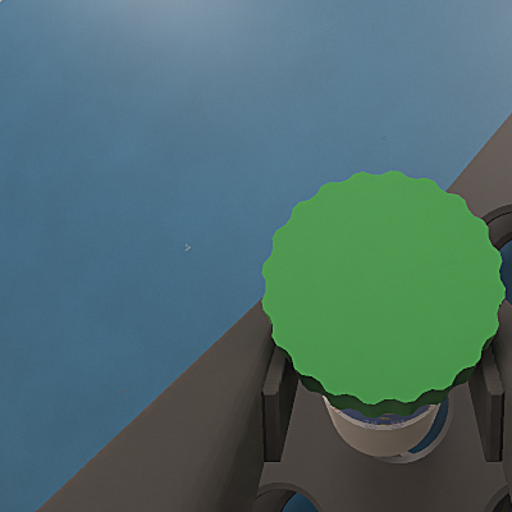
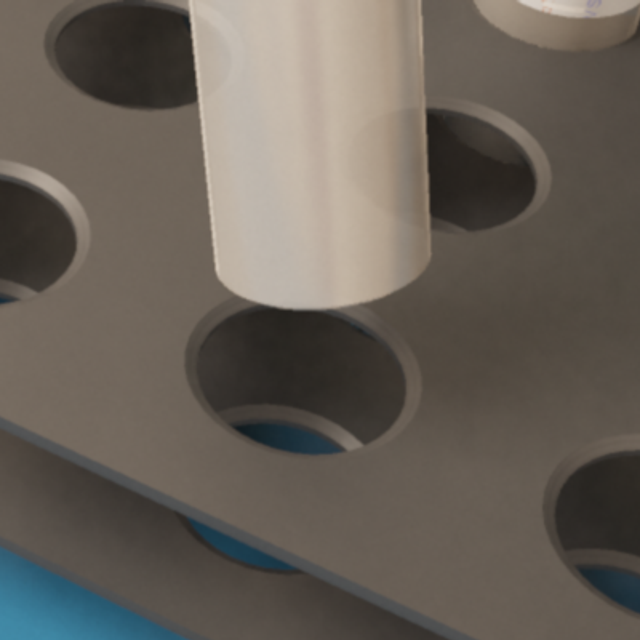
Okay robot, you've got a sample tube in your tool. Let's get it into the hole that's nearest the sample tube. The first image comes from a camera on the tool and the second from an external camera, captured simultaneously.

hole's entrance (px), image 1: [397, 402]
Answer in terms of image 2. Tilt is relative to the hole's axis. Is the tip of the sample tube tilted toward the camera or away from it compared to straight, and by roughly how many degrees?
Toward the camera, 15°
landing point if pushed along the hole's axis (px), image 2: [302, 357]
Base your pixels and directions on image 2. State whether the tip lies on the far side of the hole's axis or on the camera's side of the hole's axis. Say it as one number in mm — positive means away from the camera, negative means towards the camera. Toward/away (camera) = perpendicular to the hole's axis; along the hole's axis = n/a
2
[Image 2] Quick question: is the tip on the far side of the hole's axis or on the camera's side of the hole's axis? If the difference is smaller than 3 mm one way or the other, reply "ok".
ok
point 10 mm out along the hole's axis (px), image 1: [385, 400]
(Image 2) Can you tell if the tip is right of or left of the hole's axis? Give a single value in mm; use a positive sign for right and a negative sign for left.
0
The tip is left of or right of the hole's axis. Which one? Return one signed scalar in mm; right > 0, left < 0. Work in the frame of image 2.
0
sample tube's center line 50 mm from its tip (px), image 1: [383, 359]
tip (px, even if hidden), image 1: [383, 401]
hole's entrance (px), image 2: [302, 369]
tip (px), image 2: [322, 265]
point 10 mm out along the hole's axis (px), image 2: [314, 318]
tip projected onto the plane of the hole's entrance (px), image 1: [405, 404]
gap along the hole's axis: 18 mm
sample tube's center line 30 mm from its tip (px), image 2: [307, 47]
